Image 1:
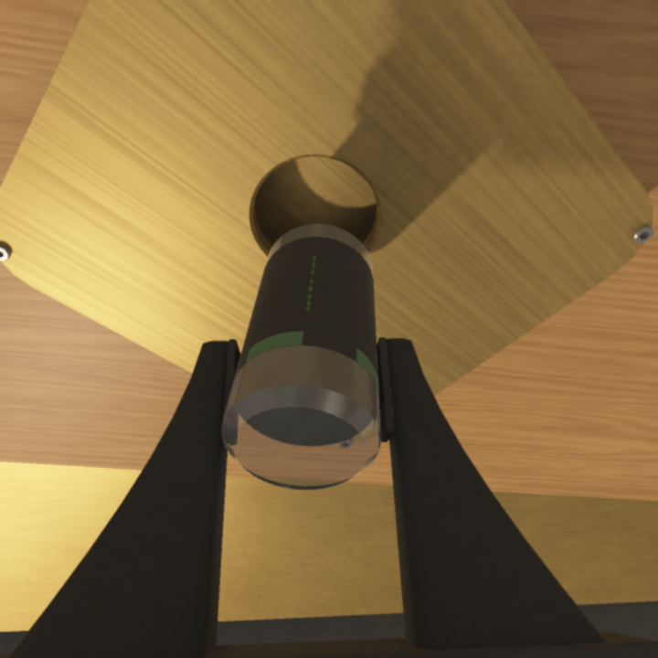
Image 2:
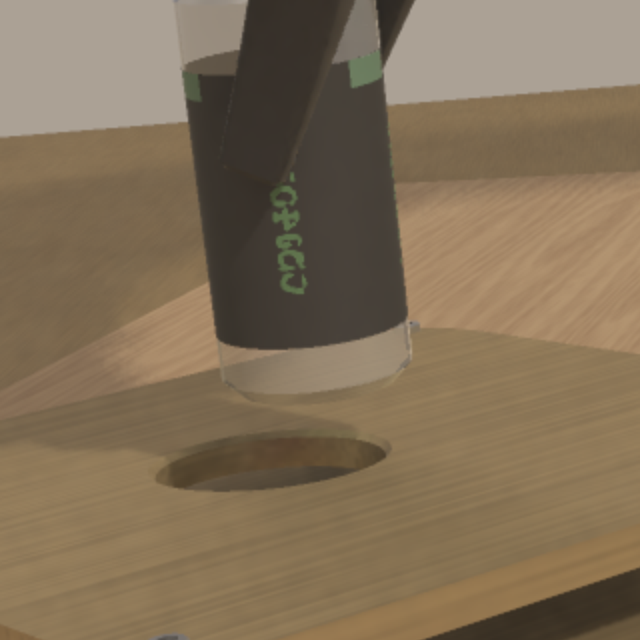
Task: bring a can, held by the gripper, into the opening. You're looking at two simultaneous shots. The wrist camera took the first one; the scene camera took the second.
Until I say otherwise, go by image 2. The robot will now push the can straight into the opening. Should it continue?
Not yet. Swing the can's back end 3.1° farther from the camera, pivoting on its leading end. Move the can 7 mm left. Then guide it straight in.
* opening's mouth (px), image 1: (315, 220)
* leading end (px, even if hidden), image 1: (320, 267)
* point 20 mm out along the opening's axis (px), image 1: (314, 268)
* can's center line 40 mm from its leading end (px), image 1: (304, 406)
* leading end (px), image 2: (318, 382)
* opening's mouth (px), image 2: (269, 458)
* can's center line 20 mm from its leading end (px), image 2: (299, 218)
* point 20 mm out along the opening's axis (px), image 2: (252, 295)
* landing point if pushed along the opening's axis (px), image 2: (326, 454)
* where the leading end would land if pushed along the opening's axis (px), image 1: (320, 247)
